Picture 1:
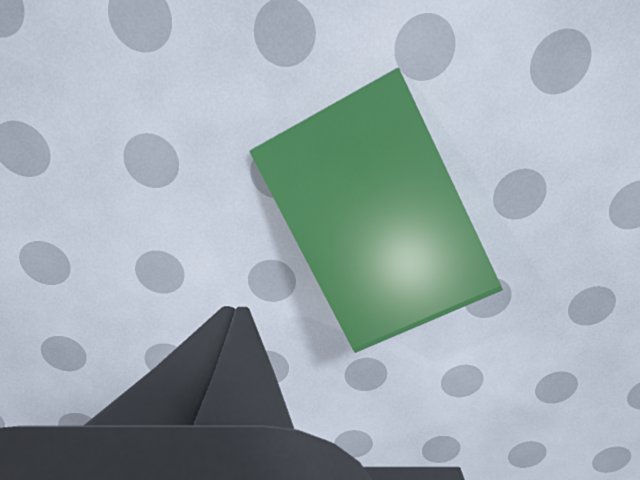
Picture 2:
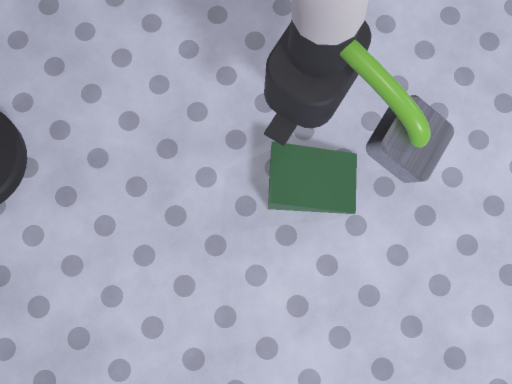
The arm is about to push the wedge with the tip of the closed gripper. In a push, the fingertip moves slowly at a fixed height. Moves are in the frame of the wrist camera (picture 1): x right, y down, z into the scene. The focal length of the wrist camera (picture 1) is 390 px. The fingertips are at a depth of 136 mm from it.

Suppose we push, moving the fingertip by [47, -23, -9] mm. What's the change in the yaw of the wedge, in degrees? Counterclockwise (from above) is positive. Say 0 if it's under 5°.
0

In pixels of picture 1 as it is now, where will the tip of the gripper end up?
[373, 250]

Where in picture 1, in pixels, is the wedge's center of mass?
[384, 238]
